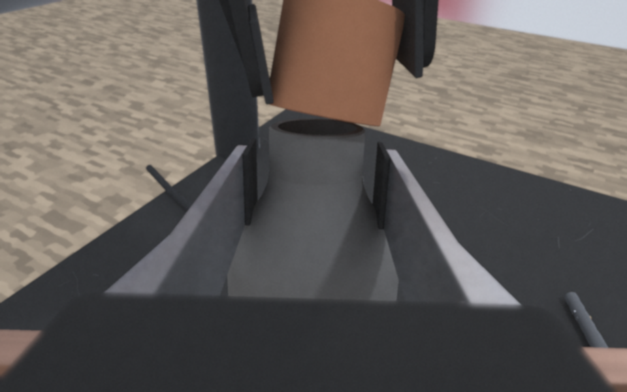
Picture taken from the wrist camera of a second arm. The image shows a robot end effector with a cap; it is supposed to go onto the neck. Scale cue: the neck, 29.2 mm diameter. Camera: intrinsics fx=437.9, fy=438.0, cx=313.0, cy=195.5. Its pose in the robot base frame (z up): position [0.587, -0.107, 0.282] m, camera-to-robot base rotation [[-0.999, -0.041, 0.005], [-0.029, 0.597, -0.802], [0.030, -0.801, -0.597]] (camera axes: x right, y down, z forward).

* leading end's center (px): (323, 114)
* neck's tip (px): (317, 126)
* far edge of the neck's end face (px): (317, 118)
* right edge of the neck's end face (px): (363, 128)
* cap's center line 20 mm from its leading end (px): (336, 45)
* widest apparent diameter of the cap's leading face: 117 px
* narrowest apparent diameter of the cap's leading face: 5 px
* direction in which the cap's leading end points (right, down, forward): [-0.19, 0.96, 0.22]
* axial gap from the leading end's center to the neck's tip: 4.0 mm
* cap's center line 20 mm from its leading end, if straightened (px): (325, 43)
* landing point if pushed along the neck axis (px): (322, 128)
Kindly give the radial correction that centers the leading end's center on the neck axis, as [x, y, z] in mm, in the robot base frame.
[1.6, -1.6, -0.5]
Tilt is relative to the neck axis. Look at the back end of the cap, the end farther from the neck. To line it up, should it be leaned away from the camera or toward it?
Toward it
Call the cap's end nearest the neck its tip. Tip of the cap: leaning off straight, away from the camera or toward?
Toward
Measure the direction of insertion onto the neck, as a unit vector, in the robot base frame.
[-0.01, 0.29, -0.96]
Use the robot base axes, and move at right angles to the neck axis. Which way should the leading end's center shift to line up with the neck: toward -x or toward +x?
+x
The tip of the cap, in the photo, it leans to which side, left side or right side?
left
